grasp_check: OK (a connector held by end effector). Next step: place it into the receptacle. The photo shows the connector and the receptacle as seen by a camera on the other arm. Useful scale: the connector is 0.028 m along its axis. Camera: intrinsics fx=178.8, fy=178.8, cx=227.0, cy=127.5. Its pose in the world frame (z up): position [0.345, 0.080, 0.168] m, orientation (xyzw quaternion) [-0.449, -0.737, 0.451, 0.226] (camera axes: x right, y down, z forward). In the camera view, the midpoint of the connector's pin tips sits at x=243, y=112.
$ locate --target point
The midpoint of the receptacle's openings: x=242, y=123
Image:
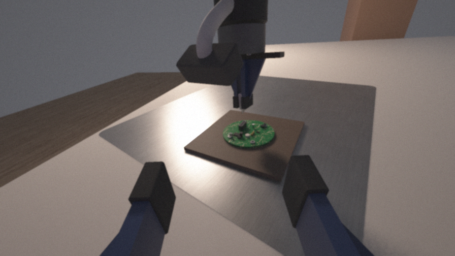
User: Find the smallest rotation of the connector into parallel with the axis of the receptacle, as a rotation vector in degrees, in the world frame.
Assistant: [-3, 0, 0]
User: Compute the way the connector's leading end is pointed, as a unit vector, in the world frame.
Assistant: [0.00, 0.04, -1.00]
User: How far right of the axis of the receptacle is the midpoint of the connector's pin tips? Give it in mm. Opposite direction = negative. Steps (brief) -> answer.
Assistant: Leading end at x=243, y=112, receptacle at x=242, y=123
Gap along the axis ≈ 18.2 mm
Pushed straight in, it lands at x=244, y=123
Its miss has a component of 1.7 px right
Scale that way ≈ 0.7 px/mm
Offset = 1.7 / 0.7 = 2.4 mm
Final answer: 2.4
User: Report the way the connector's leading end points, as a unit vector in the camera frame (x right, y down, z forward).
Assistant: [0.11, 0.88, 0.47]
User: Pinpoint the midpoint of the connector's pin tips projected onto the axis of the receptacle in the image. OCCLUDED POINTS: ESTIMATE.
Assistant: x=242, y=111
